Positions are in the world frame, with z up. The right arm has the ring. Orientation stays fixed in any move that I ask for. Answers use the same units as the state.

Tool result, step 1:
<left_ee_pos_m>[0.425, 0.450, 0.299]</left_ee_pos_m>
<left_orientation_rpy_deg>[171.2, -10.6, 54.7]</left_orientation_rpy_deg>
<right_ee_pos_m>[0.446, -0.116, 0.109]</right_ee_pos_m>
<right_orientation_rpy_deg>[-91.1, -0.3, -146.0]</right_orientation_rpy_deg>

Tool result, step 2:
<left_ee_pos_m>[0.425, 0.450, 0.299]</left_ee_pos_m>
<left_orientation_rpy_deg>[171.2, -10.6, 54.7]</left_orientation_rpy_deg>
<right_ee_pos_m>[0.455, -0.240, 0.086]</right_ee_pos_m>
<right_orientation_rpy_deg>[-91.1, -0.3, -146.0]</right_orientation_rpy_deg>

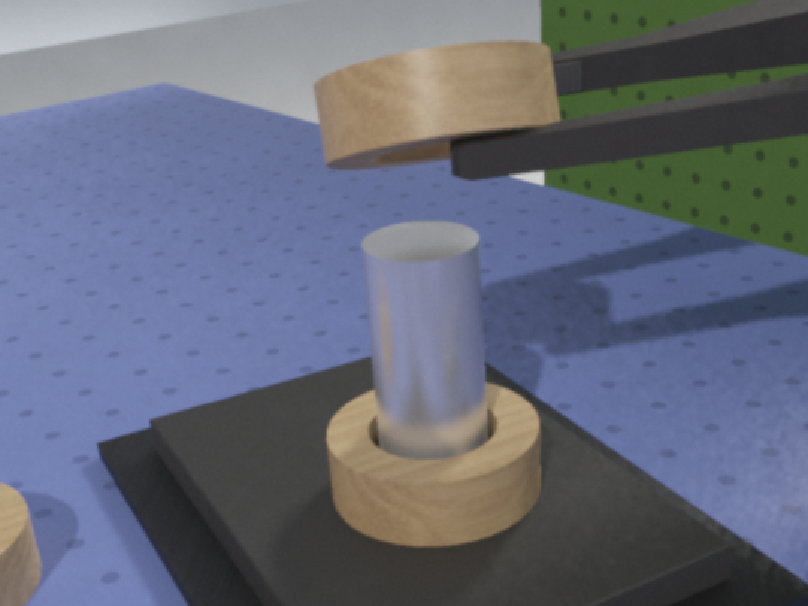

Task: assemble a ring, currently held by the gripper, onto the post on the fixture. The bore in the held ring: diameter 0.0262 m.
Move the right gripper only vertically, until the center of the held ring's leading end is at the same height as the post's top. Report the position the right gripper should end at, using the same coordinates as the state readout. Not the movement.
[0.455, -0.240, 0.069]
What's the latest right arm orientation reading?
[-91.1, -0.3, -146.0]
